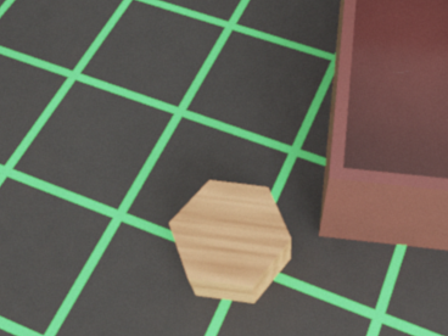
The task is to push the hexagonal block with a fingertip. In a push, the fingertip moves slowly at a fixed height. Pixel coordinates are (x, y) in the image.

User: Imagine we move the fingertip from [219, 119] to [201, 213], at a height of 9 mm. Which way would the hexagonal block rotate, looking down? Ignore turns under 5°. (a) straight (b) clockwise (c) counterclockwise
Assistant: c
